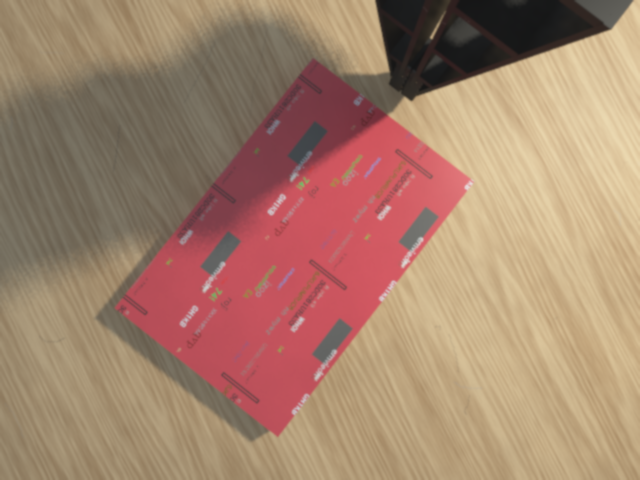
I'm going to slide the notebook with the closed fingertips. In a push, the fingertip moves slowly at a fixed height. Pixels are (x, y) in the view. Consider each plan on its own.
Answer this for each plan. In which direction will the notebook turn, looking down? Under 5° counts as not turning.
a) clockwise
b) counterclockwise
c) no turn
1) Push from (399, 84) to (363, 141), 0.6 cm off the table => c
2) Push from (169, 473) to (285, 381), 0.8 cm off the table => b
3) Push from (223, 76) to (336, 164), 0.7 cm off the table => a
